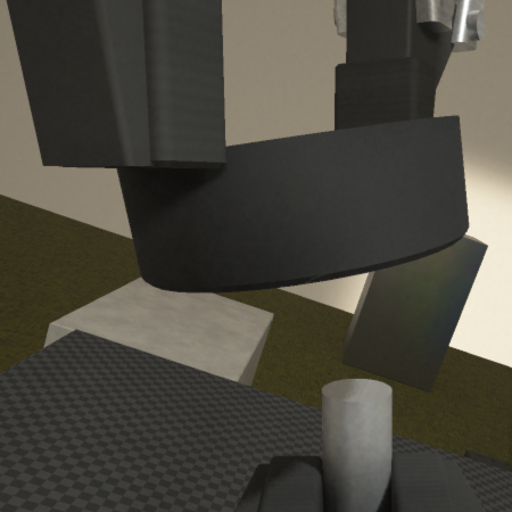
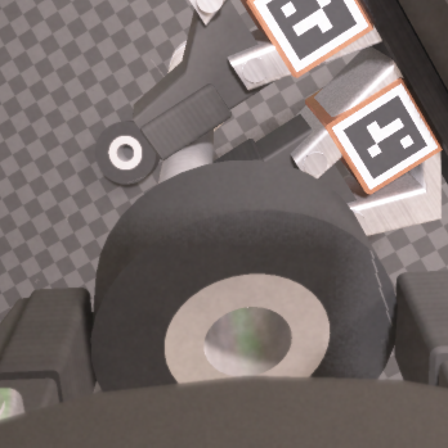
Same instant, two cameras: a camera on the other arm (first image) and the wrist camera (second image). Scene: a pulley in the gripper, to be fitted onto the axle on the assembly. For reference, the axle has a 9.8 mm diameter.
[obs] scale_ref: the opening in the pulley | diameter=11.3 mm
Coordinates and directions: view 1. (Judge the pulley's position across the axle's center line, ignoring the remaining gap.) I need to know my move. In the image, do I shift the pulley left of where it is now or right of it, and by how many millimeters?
Right of it, 6.3 mm
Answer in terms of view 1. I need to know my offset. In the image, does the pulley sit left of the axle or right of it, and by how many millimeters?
Left of it, 6.3 mm
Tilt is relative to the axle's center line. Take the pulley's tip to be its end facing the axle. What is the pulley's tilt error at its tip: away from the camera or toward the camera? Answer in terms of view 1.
The tip is off by 3° away from the camera.
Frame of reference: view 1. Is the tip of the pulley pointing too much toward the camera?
No
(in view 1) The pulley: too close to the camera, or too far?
Too close
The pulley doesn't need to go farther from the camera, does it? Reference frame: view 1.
Yes, it does.
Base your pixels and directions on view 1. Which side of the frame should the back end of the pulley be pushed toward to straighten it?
Right
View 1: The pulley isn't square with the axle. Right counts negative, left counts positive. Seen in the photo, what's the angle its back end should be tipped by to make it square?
-8°
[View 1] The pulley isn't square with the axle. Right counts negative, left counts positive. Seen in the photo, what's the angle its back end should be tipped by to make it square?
-8°
